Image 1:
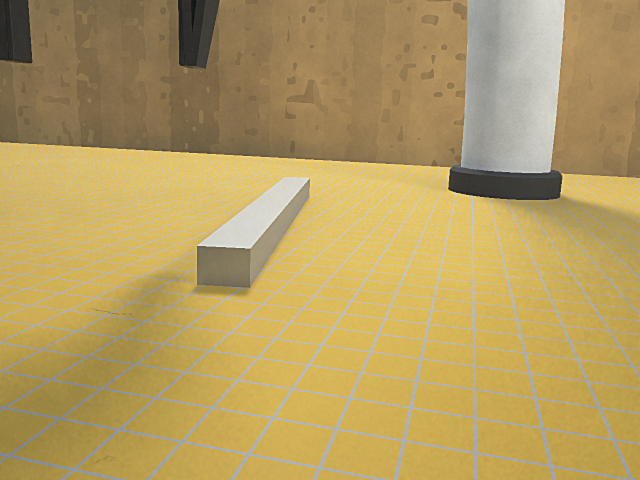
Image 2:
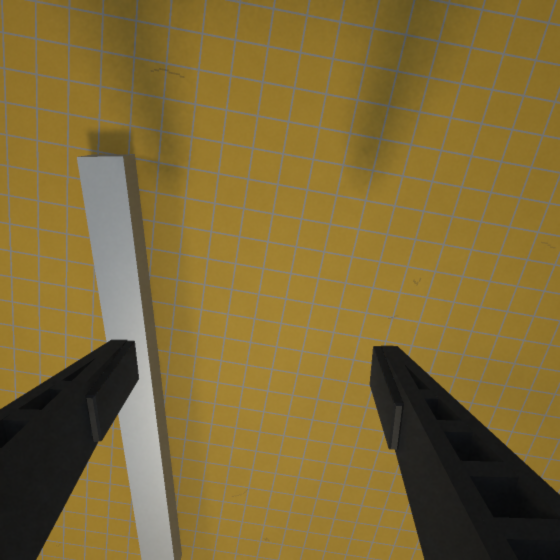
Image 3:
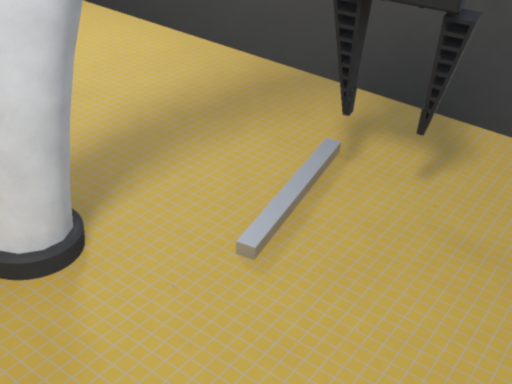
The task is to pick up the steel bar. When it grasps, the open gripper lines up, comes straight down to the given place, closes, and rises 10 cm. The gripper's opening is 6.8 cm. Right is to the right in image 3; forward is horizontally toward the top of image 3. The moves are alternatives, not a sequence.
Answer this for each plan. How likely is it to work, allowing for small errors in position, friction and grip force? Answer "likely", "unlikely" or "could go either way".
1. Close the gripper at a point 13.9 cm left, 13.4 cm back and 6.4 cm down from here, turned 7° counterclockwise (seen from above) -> unlikely
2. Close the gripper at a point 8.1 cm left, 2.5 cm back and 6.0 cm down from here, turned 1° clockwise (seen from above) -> could go either way
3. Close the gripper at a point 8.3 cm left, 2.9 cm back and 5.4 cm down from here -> unlikely
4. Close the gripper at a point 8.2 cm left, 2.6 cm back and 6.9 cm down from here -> likely
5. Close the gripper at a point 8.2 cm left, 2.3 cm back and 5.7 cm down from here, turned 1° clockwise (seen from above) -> unlikely
